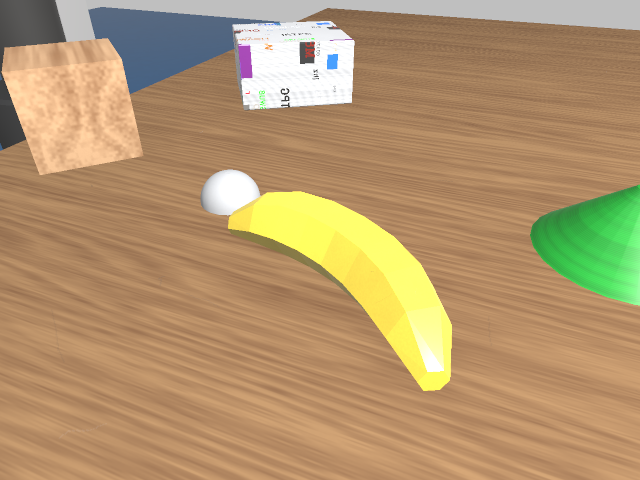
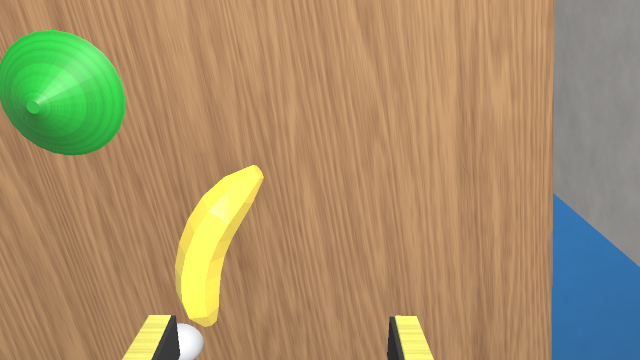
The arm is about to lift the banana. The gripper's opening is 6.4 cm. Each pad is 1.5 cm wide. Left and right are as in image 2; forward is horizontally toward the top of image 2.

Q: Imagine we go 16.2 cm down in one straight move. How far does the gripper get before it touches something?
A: All the way
